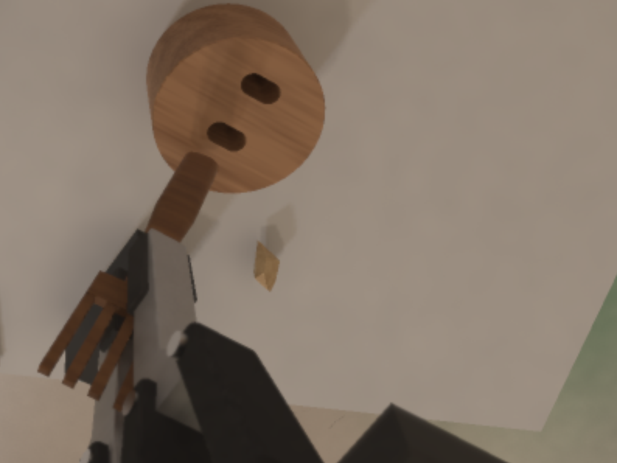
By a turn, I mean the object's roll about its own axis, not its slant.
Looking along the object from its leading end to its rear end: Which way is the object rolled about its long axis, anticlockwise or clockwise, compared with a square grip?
clockwise
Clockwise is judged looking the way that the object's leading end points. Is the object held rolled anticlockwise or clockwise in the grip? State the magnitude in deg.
13.7° anticlockwise
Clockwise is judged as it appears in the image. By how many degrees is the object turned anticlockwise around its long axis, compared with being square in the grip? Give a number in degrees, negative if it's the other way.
13.7
